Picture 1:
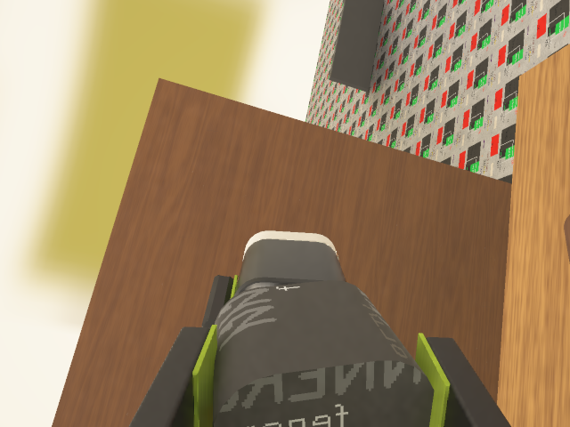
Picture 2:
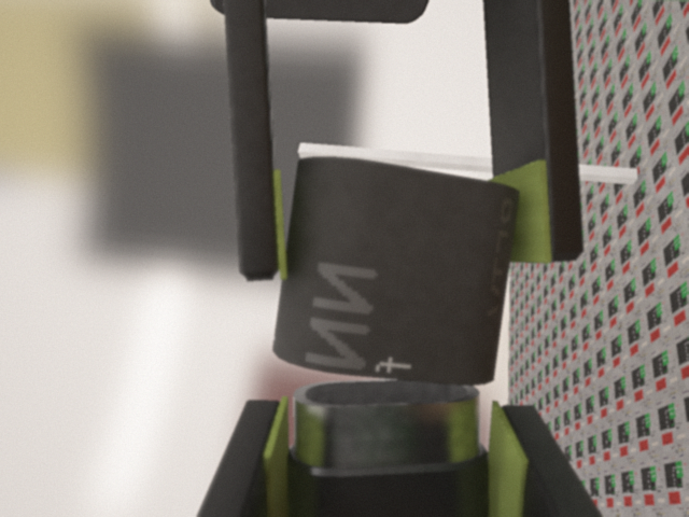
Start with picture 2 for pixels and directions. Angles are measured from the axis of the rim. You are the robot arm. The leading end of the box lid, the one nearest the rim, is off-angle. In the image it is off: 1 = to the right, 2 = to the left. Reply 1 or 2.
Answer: 2
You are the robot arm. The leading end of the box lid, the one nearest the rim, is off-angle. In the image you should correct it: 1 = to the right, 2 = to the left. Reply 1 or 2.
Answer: 1
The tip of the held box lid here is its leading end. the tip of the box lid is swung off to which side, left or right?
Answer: left
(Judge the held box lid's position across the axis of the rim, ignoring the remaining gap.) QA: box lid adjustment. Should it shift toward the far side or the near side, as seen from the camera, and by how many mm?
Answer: Near side, 2 mm
